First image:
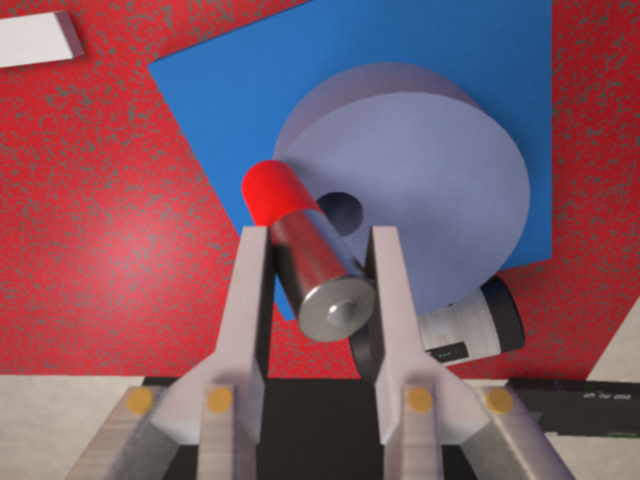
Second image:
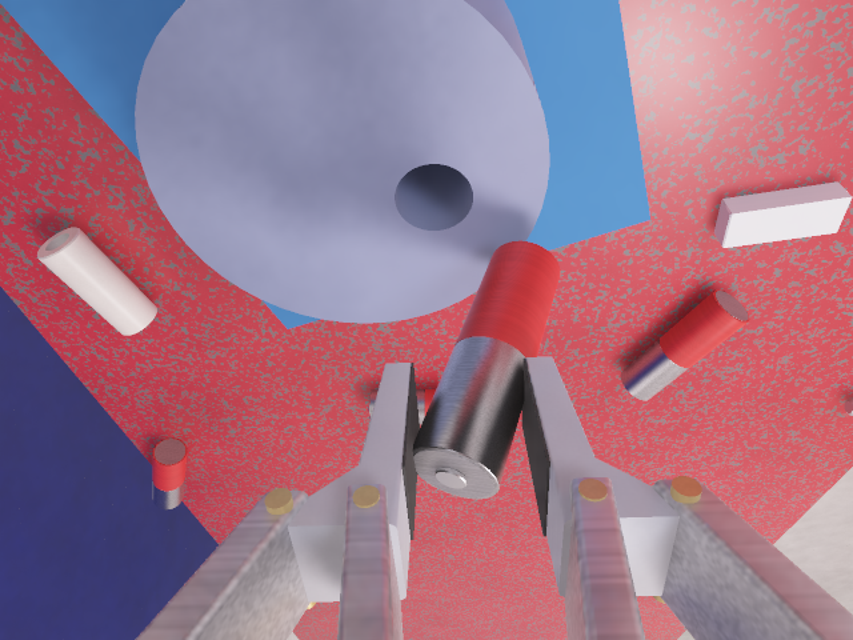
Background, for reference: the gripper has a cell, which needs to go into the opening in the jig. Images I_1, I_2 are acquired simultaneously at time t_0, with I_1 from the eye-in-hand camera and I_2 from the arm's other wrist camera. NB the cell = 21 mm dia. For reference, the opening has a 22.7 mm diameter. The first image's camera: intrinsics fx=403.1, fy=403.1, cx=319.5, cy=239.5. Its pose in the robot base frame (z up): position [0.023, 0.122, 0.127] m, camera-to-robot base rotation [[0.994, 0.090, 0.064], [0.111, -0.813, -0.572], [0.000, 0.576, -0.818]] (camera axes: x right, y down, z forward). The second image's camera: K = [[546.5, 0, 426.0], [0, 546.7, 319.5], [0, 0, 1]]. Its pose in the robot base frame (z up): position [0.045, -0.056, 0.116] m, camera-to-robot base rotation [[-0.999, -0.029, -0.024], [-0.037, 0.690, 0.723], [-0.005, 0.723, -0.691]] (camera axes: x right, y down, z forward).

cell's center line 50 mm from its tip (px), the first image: x=313, y=262
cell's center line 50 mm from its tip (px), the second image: x=477, y=402
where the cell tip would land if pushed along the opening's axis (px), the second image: x=521, y=246
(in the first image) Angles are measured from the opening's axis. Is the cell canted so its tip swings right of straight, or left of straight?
Left
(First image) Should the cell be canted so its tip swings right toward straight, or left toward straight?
Right
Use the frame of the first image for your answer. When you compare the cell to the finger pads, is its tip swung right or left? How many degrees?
left, 19.7°
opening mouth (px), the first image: x=337, y=215
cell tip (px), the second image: x=525, y=268
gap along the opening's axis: 10.2 mm
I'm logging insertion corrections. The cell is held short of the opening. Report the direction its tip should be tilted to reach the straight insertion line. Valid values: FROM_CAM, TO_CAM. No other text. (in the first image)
TO_CAM
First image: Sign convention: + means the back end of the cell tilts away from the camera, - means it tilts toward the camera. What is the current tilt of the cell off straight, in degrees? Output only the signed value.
-2.4
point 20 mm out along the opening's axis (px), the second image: x=434, y=242
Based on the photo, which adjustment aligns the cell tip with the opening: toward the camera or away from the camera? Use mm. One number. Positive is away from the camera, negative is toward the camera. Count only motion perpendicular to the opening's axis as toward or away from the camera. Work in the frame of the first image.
+17.3
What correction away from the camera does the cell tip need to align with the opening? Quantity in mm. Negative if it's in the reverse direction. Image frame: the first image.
+17.3
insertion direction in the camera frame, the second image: [0.00, -0.72, 0.69]
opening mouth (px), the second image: x=433, y=199
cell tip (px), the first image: x=269, y=186
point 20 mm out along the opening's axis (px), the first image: x=338, y=243
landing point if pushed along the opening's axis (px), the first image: x=272, y=173
